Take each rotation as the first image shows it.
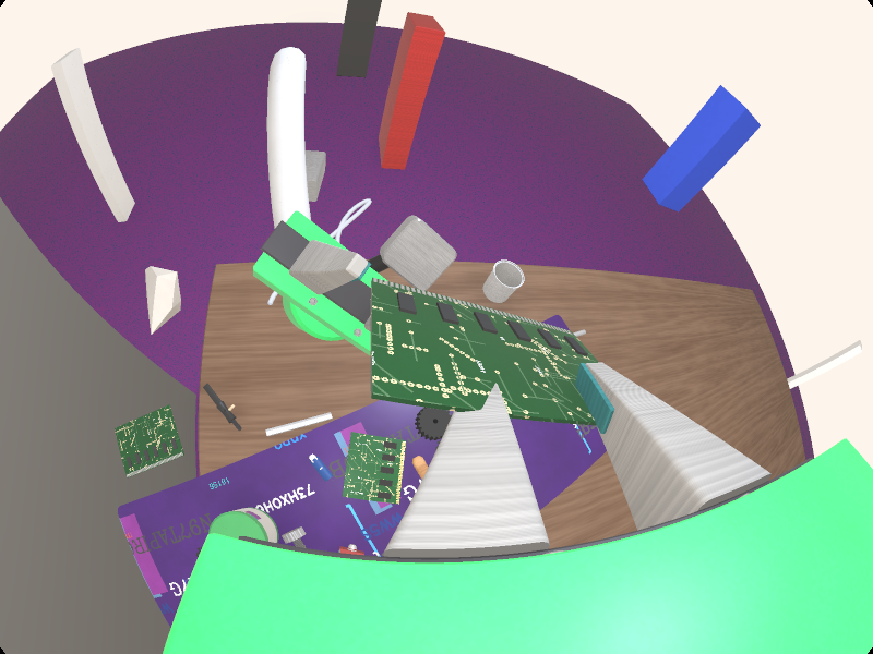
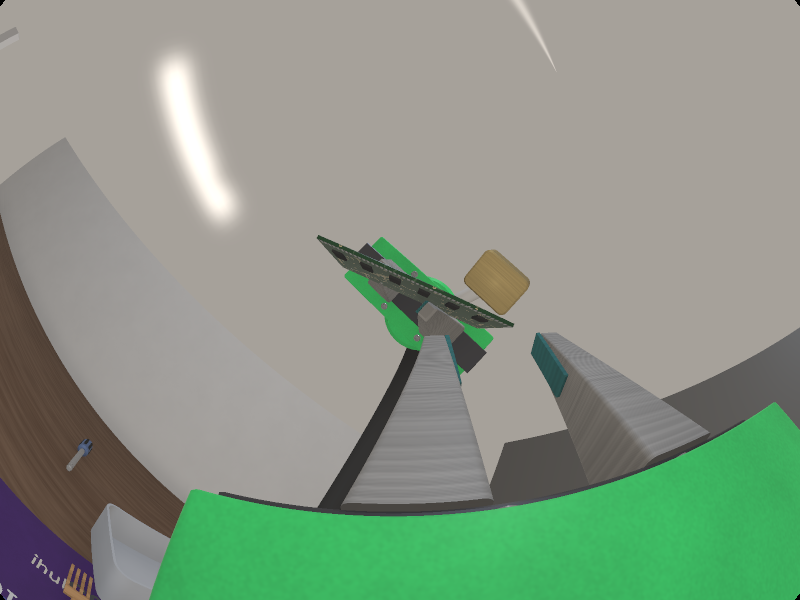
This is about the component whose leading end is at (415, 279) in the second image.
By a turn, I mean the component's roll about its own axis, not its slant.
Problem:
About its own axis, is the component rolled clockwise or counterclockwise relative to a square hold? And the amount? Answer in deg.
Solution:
Clockwise, 20 deg
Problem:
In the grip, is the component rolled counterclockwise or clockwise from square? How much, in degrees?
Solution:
Clockwise, 20 deg
